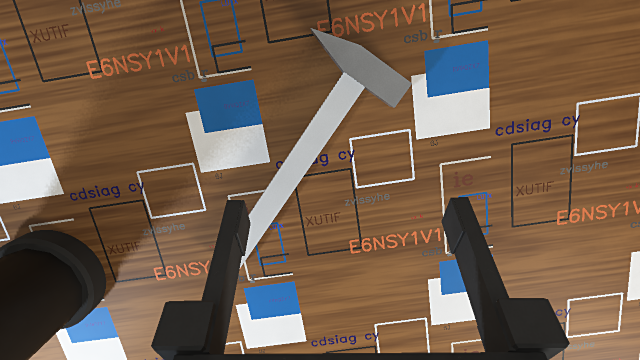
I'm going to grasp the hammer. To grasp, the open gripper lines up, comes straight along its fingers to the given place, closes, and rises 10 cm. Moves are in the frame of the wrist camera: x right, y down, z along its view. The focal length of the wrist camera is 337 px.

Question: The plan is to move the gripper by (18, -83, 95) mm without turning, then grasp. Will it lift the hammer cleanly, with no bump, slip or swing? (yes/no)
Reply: yes

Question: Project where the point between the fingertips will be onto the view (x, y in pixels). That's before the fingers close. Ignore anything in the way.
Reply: (361, 86)

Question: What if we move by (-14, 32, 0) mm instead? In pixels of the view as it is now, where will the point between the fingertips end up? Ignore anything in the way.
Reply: (315, 281)

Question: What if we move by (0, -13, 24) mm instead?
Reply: (342, 181)

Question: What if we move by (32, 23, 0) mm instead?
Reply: (415, 259)

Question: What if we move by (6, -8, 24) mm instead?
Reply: (353, 192)

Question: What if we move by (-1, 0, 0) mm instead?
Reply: (343, 210)

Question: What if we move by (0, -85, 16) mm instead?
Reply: (343, 41)

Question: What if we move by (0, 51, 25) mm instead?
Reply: (342, 301)

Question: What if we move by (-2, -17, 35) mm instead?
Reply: (337, 175)
